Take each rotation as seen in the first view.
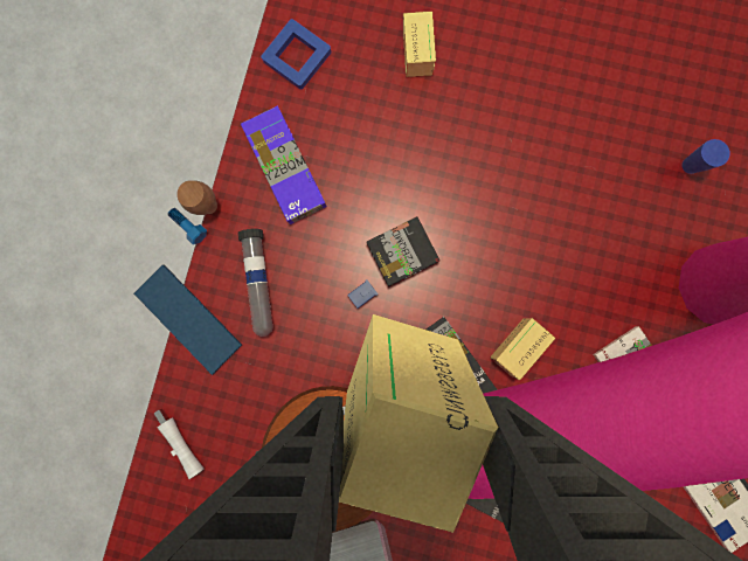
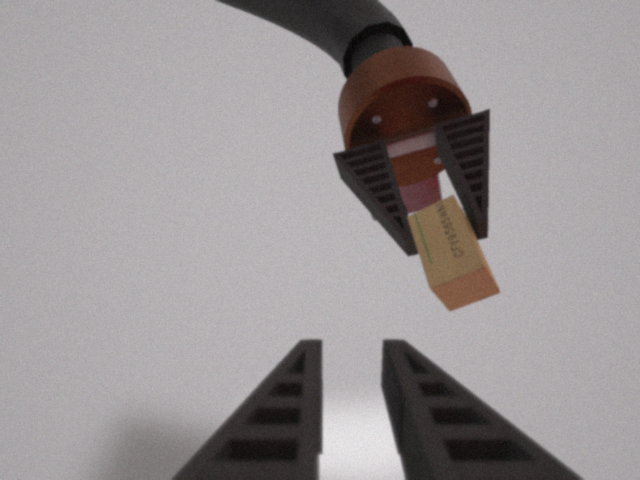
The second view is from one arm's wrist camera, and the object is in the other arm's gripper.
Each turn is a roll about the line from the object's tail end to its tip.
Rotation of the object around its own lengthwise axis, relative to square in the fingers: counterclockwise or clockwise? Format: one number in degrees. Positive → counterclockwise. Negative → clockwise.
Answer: -18
